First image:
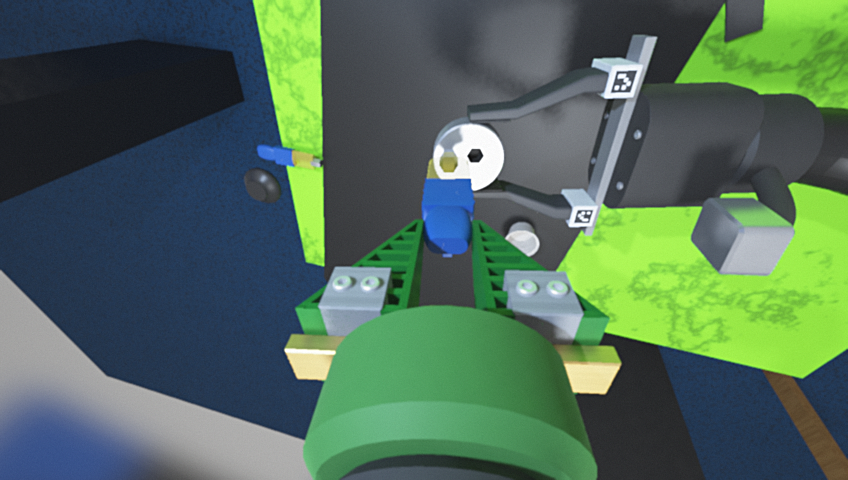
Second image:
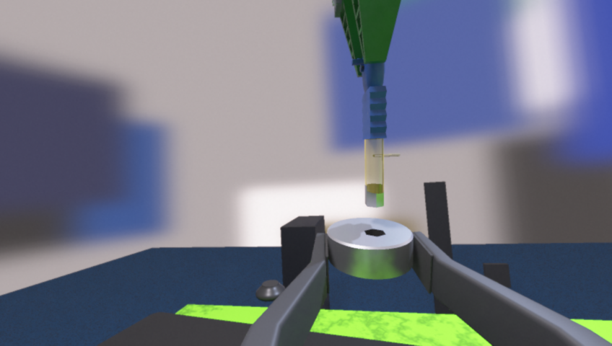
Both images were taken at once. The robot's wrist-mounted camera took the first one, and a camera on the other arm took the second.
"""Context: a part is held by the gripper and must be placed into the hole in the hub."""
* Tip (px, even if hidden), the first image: (448,157)
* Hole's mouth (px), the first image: (475,155)
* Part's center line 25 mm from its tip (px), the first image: (448,173)
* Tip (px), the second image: (374,205)
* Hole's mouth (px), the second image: (374,232)
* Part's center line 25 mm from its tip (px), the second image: (373,165)
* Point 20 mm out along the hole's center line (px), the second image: (374,197)
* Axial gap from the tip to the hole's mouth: 10.8 mm
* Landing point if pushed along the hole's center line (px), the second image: (374,222)
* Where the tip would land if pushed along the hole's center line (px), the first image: (448,150)
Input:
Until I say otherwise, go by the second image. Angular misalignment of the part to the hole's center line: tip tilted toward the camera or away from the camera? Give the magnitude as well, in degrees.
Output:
0°
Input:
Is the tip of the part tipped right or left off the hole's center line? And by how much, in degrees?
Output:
0°
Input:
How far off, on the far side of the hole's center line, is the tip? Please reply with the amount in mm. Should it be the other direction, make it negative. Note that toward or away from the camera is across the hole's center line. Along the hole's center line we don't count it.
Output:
17.9
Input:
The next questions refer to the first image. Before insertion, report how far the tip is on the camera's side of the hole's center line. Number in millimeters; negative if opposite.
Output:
5.6
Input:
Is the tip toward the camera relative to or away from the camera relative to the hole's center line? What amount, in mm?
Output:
Toward, 5.6 mm
